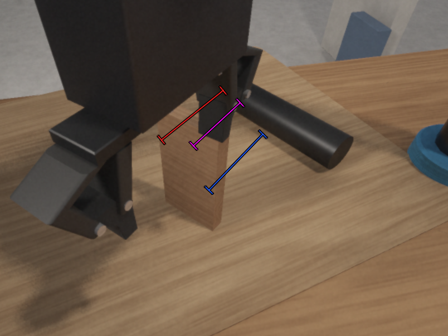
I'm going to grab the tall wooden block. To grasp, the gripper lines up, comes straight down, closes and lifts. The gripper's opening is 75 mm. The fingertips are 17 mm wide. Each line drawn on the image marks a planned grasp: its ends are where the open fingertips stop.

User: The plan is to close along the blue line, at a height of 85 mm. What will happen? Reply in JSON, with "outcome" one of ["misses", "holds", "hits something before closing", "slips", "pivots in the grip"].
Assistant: {"outcome": "slips"}
